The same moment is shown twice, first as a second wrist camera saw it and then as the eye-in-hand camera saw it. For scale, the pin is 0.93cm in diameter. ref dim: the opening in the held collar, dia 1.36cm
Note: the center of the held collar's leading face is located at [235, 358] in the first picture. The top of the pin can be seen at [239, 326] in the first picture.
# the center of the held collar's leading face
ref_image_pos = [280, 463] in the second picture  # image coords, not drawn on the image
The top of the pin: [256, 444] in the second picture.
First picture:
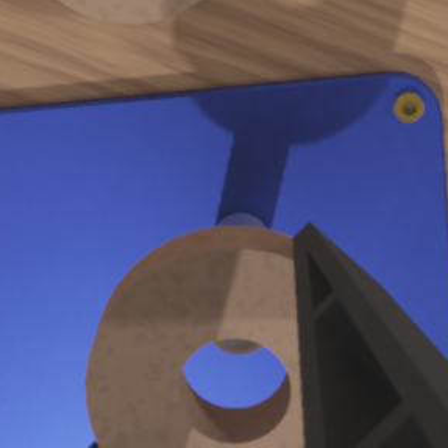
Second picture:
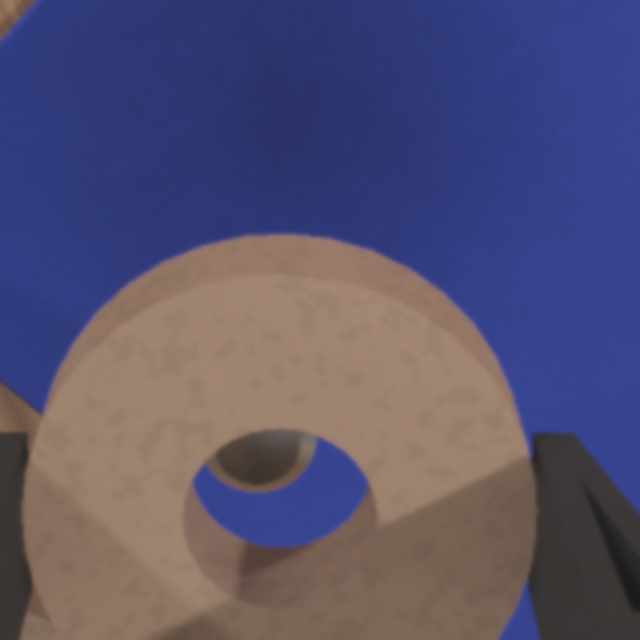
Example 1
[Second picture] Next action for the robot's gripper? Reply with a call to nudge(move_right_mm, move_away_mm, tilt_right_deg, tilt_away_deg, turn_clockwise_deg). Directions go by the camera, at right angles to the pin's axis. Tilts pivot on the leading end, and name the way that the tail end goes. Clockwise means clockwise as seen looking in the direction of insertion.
nudge(-1.9, 1.1, 0, 0, 0)
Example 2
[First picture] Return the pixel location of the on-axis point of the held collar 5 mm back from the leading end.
[234, 377]
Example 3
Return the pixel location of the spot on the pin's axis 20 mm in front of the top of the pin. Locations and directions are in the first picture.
[238, 400]
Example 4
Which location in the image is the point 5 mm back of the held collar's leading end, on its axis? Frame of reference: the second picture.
[280, 494]
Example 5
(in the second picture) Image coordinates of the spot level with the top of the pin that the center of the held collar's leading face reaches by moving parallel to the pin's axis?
[281, 432]
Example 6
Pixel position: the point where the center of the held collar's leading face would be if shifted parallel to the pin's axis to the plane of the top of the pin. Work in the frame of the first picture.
[235, 341]
